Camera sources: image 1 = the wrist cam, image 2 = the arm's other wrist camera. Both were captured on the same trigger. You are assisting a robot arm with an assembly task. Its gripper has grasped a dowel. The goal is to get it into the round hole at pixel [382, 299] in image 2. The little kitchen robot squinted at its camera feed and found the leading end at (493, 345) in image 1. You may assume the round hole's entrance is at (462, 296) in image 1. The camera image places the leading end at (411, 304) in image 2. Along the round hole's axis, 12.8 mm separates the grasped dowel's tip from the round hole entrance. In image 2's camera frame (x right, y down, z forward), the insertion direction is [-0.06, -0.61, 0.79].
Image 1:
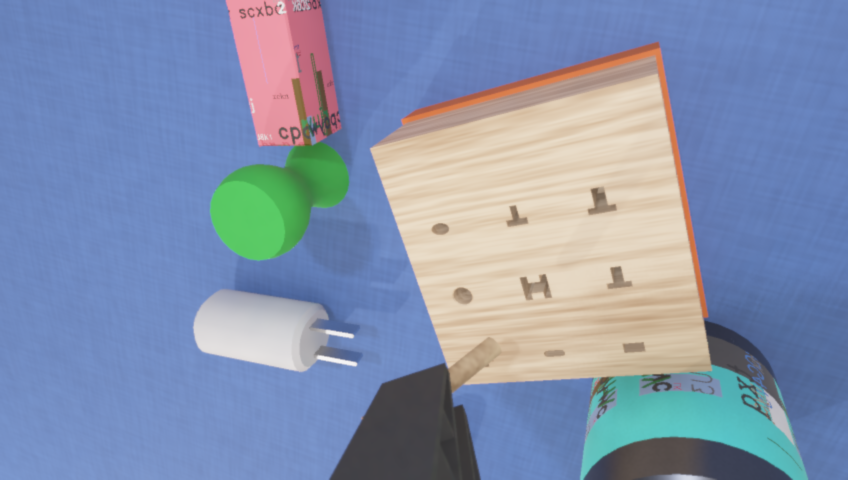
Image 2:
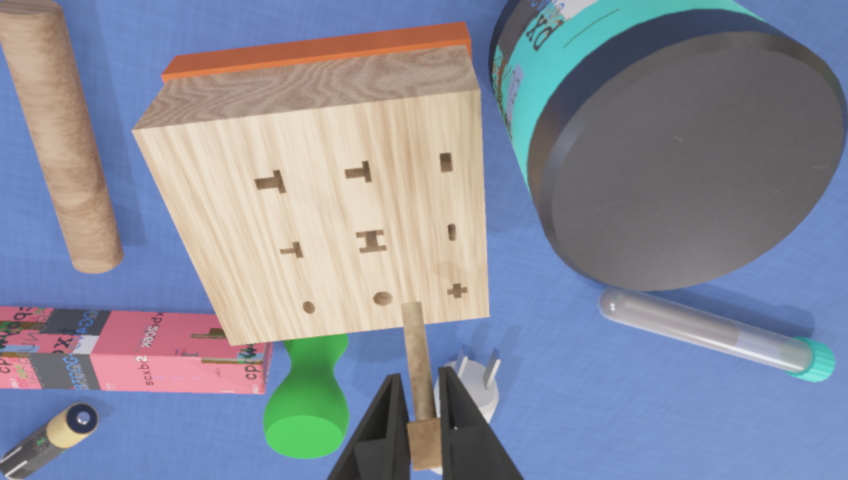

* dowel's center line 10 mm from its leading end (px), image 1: (466, 368)
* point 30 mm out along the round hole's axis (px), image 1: (428, 361)
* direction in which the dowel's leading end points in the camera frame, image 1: [0.75, -0.46, 0.48]
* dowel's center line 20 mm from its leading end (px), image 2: (421, 385)
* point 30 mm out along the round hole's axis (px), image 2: (383, 388)
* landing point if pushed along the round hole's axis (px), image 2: (409, 270)
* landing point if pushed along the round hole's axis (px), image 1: (504, 319)
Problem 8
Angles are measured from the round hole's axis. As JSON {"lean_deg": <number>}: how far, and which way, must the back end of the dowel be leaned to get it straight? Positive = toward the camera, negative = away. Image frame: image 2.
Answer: {"lean_deg": 33}
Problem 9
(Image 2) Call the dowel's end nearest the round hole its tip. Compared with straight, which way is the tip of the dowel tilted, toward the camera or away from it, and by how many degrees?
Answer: Toward the camera, 33°
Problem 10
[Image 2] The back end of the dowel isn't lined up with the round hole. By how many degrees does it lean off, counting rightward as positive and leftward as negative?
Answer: +5°
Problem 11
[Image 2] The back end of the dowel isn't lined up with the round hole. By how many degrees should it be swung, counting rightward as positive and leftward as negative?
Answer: -5°
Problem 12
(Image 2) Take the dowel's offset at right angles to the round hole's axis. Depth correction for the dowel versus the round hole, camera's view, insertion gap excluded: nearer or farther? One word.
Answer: farther
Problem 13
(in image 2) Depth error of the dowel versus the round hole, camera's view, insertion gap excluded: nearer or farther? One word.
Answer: nearer
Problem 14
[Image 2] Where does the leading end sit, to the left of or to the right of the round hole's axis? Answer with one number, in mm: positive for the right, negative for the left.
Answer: +7.4
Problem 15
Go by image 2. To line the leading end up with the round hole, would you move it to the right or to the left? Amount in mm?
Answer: 7.4 mm left
